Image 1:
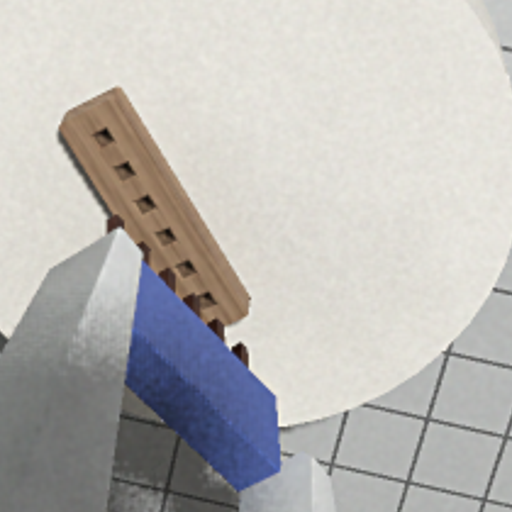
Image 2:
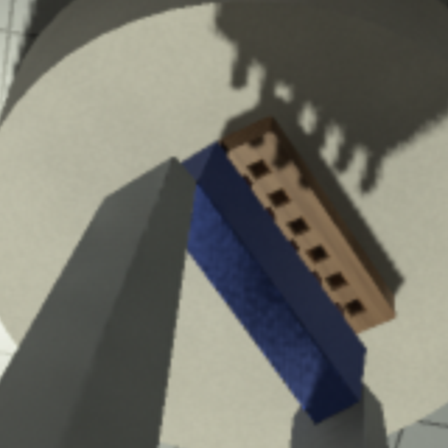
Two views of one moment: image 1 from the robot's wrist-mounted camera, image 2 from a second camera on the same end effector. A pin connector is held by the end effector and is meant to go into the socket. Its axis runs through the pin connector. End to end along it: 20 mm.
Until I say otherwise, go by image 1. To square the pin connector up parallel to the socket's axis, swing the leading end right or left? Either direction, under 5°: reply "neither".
Right
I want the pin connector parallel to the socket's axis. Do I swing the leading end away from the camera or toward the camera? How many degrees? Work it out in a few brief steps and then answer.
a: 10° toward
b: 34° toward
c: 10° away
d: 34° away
Leading end at (179, 286)
10 mm back along its center line: (179, 343)
If it were straight, that would be at (169, 329)
The difference has a component of 12.4 px away from the camera
At about 7.36 px/mm, that's 12.4 / 7.36 = 1.7 mm
Its back end leans asin(1.7 / 10) = 10° that way, so its leading end points toward the camera
So: c
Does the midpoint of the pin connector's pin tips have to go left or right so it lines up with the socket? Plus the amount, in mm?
Left, 4.9 mm
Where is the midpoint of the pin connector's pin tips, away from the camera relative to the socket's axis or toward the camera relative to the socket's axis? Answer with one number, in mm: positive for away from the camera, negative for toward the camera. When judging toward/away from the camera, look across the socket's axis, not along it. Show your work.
Image 1: leading end at (179, 286), socket at (155, 222)
Image 2: leading end at (279, 229), socket at (308, 240)
Let g be the gap along the axis, d the offset away from image 1's camera, and s the offset to the right in image 1
s ≈ 4.9 mm
In image 1 it looks 6.7 mm out along the axis: 0.47 g + 0.88 d - 0.03 s = 6.7
In image 2 it looks -1.3 mm out along the axis: 0.61 g - 0.77 d - 0.2 s = -1.3
Solving: g = 5.6 mm, d = 4.8 mm
So: 4.8
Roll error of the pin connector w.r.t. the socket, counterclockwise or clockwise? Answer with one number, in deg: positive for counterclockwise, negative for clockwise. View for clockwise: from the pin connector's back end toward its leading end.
6
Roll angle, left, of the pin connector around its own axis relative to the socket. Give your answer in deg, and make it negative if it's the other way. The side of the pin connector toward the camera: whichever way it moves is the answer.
6
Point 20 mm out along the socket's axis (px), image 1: (131, 303)
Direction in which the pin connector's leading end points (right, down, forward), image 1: [0.01, -0.55, 0.83]
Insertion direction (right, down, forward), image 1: [0.12, -0.37, 0.92]
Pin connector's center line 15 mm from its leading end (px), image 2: (263, 286)
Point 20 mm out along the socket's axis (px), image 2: (309, 345)
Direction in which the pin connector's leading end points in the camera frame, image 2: [0.16, -0.29, 0.94]
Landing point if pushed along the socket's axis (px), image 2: (280, 203)
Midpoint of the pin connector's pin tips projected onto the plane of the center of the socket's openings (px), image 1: (184, 264)
